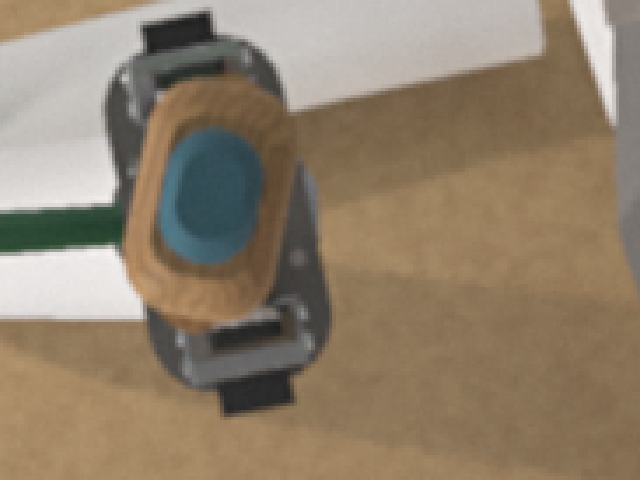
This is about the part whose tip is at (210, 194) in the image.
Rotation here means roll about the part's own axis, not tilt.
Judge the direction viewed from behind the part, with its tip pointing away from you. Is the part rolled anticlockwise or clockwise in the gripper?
anticlockwise
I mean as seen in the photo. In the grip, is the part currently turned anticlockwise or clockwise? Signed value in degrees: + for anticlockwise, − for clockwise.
-23.5
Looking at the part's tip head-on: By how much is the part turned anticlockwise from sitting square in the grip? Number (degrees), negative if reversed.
-23.5
